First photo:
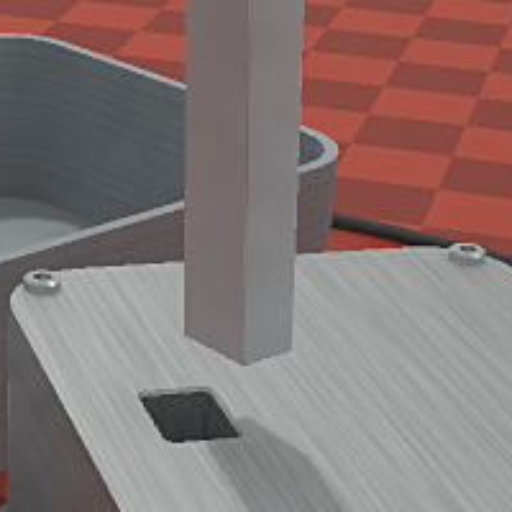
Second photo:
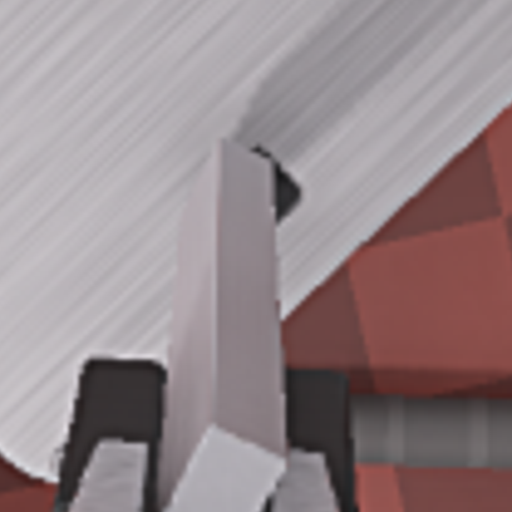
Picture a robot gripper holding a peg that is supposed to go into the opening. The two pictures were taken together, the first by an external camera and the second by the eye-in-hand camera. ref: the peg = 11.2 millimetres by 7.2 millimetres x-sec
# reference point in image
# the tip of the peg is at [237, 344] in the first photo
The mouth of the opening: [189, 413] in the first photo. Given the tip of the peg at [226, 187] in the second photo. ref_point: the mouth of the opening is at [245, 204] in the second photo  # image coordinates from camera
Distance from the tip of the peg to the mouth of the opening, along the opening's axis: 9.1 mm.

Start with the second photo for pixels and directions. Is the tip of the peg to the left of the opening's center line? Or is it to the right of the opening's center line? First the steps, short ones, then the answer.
Leading end at [226, 187], opening at [245, 204]
Gap along the axis ≈ 9.1 mm
Pushed straight in, it lands at [227, 171]
Its miss has a component of 17.8 px left
Scale that way ≈ 7.87 px/mm
Offset = 17.8 / 7.87 = 2.3 mm
Answer: Left
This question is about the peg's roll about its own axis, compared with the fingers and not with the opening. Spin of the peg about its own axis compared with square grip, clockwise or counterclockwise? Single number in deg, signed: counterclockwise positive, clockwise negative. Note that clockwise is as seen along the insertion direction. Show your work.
Across its leading end, its midline runs from [200, 174] to [252, 199]
Square in the fingers, that would run from [197, 185] to [255, 189]
So it's rolled about 23° clockwise
Answer: -23
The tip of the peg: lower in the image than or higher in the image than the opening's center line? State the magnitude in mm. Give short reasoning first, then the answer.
Leading end at [226, 187], opening at [245, 204]
Gap along the axis ≈ 9.1 mm
Pushed straight in, it lands at [227, 171]
Its miss has a component of 33.2 px toward the top of the picture
Scale that way ≈ 7.74 px/mm
Offset = 33.2 / 7.74 = 4.3 mm
Answer: Higher, 4.3 mm
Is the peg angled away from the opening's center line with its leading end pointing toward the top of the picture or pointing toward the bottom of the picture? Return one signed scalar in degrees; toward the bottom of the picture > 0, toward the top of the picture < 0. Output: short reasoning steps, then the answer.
Leading end at [226, 187]
50 mm back along its center line: [223, 328]
If it were straight, that would be at [217, 298]
The difference has a component of 31.0 px toward the bottom of the picture
At about 9.85 px/mm, that's 31.0 / 9.85 = 3.1 mm
Its rear end leans asin(3.1 / 50) = 4° that way, so its leading end points toward the top of the picture
Answer: -4
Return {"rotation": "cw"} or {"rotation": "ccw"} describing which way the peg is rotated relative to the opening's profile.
{"rotation": "ccw"}
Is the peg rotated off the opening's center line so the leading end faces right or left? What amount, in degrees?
Left, 1°
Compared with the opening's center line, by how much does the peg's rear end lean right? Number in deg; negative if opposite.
+1
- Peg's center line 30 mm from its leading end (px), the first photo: [242, 80]
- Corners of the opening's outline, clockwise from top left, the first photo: [138, 392], [209, 387], [242, 435], [168, 441]
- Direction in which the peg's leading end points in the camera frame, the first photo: [0.03, 0.86, 0.52]
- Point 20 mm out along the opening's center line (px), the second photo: [244, 243]
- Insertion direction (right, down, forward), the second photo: [-0.03, -0.08, 1.00]
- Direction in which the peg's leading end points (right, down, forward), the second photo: [-0.04, -0.15, 0.99]
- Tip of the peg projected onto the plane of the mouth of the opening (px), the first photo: [231, 415]
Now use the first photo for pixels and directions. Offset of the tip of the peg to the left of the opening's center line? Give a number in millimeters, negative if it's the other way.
-4.8
